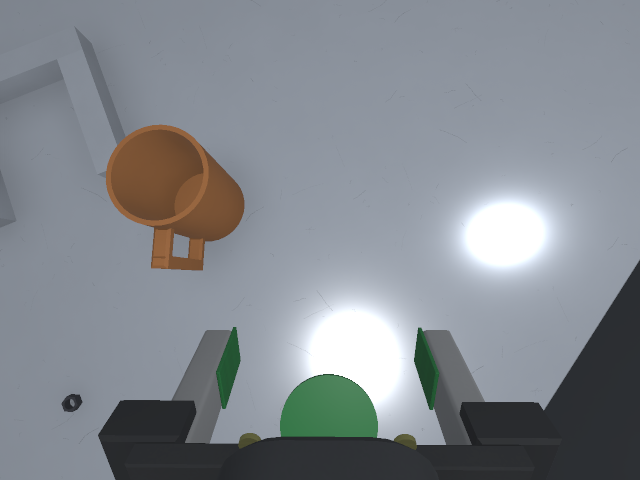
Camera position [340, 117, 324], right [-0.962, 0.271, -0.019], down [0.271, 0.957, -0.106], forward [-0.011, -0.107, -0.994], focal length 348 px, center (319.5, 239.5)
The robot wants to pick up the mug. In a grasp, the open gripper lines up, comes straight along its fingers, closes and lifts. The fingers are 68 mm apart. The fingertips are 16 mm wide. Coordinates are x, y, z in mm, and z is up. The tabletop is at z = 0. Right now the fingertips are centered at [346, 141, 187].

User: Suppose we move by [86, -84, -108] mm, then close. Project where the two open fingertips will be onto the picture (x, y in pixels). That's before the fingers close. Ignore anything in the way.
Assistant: [131, 232] and [225, 231]

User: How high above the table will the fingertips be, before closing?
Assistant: 79 mm

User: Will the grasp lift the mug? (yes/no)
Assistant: yes
